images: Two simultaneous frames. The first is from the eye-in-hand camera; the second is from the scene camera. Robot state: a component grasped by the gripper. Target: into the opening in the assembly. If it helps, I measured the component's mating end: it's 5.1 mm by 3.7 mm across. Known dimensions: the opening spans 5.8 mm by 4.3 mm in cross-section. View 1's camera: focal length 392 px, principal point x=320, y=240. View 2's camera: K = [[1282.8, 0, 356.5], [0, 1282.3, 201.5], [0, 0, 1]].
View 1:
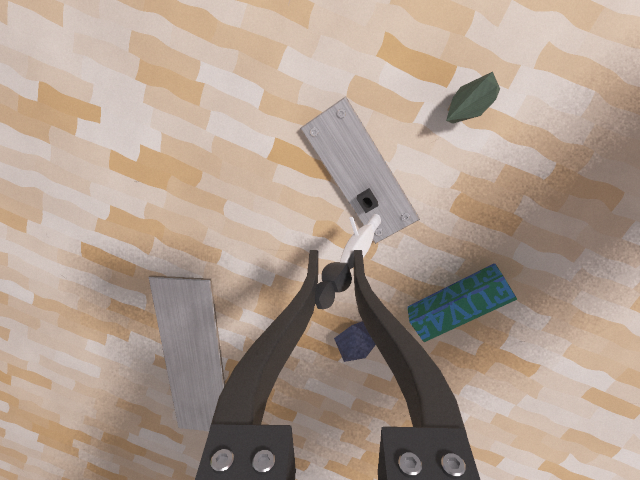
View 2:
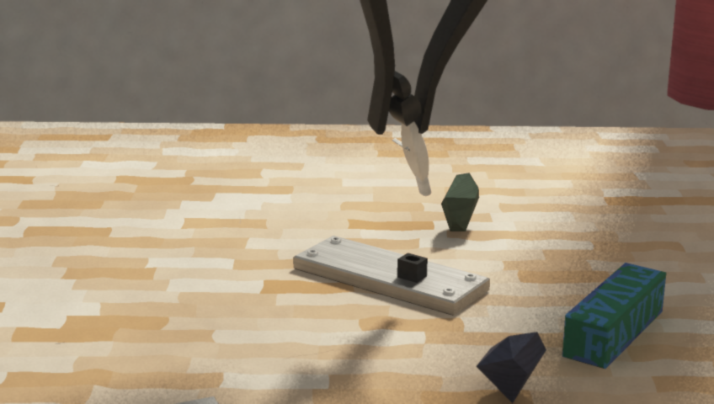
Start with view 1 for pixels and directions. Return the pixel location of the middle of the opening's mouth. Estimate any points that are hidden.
x=367, y=202

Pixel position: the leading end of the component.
x=376, y=218

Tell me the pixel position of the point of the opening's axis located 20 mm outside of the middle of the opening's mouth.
x=366, y=215

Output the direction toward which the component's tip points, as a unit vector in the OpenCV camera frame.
[0.46, -0.56, 0.69]

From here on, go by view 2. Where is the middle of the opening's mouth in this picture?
x=412, y=258

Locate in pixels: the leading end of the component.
x=425, y=192

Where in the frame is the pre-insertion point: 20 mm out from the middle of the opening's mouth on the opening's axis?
x=414, y=208

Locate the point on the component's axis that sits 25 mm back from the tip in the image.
x=413, y=142

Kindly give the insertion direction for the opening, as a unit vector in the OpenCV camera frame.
[-0.01, 0.94, 0.35]

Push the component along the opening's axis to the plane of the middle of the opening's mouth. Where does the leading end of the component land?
x=423, y=256

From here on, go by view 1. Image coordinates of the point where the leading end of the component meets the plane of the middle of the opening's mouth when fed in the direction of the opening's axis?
x=376, y=202

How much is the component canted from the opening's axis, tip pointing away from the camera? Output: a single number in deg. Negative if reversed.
-16

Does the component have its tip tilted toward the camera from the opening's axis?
Yes

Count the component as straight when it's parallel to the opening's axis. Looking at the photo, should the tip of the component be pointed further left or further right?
It should be pointed further left.

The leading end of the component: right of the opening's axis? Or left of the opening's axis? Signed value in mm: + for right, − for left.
5

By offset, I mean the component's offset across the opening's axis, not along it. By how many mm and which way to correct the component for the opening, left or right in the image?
5 mm left

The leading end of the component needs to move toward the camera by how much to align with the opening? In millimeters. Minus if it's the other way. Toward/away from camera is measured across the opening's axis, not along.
0

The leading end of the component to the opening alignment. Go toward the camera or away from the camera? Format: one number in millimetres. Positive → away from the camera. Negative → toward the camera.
0

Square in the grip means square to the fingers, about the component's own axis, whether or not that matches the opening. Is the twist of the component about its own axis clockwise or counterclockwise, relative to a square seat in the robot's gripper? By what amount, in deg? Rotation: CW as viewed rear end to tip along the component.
19 deg counterclockwise

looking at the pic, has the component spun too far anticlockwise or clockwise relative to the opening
clockwise

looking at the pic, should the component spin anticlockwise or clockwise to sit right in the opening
anticlockwise
